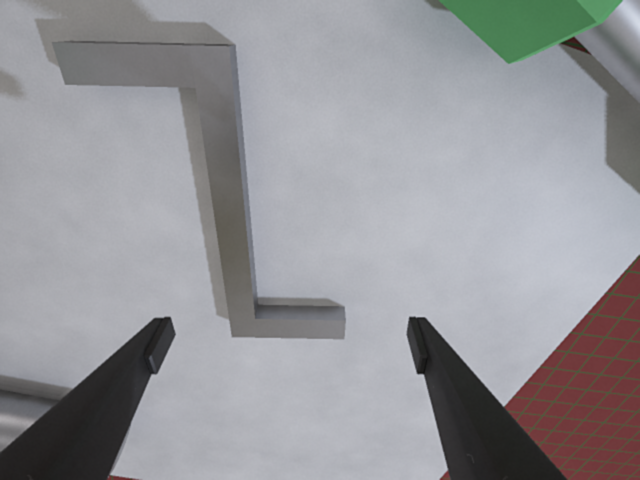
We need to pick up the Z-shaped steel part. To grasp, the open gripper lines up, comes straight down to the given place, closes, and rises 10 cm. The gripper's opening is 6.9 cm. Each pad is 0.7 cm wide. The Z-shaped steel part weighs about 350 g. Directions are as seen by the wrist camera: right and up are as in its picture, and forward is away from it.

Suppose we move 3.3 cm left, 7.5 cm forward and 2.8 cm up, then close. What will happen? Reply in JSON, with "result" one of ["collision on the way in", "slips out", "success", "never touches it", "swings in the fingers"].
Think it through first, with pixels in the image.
Open fingertips: (167, 233) and (304, 233)
Their height above the table: 0.7 cm
Way in: clear.
The fingers overlap it by 0.5 cm from their tips.
Width at the pads: 1.4 cm
Once gripped, the pads press on it head-on.
Weight: about 350 g
Center of mass: (233, 218), 0.8 cm horizontally from the middle of where it's gripped
The pads can hold that.
Answer: {"result": "success"}

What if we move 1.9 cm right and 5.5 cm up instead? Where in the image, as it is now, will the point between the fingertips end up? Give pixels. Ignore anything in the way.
(354, 137)

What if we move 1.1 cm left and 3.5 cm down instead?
(252, 442)
